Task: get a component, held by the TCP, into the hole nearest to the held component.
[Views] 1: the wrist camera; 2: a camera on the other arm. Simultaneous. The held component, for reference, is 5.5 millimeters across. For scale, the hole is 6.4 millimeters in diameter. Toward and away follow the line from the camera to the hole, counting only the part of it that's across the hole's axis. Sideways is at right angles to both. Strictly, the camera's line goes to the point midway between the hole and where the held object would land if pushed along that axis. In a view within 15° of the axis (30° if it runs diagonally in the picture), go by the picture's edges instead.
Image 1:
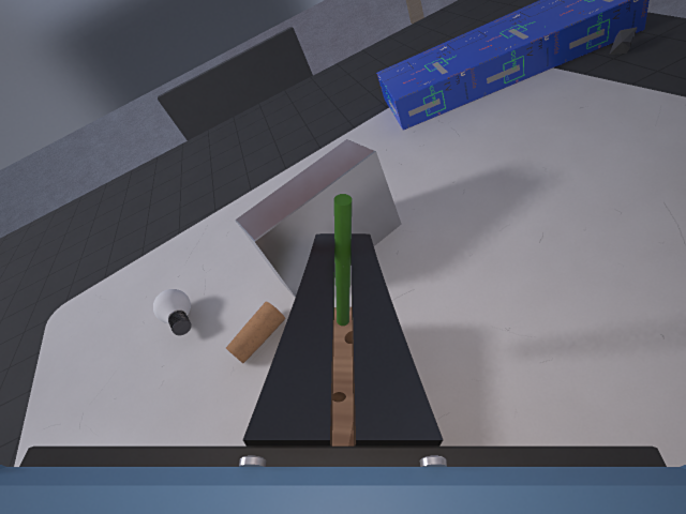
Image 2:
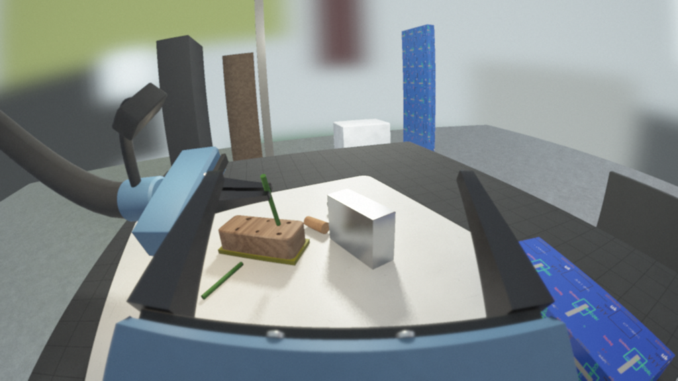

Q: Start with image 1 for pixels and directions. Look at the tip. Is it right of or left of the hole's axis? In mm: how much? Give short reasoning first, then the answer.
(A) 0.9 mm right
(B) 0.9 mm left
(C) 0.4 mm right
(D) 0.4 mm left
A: Tip at (343, 320), hole at (351, 337)
Gap along the axis ≈ 11.7 mm
Pushed straight in, it lands at (352, 334)
Its miss has a component of 2.0 px right
Scale that way ≈ 2.28 px/mm
Offset = 2.0 / 2.28 = 0.9 mm
So: A
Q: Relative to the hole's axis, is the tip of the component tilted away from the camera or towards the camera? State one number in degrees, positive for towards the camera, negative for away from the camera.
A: -12
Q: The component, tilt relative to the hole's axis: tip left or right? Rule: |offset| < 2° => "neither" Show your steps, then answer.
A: Tip at (343, 320)
50 mm back along its center line: (343, 236)
If it were straight, that would be at (290, 239)
The difference has a component of 44.4 px right
At about 3.03 px/mm, that's 44.4 / 3.03 = 14.7 mm
Its top leans asin(14.7 / 50) = 17° that way, so its tip points left
So: left
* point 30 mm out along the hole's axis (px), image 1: (325, 297)
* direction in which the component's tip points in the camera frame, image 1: [0.00, 0.67, 0.74]
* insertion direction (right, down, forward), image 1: [0.35, 0.65, 0.67]
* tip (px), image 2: (278, 224)
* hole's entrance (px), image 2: (279, 233)
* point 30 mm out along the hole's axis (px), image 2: (275, 208)
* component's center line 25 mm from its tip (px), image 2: (273, 207)
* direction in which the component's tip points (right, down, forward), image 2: [0.09, 0.76, 0.65]
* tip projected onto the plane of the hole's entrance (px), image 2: (280, 234)
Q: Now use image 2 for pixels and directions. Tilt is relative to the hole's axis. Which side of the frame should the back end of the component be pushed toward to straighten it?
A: Right
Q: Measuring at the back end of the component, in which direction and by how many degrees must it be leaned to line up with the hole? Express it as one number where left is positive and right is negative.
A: -8°
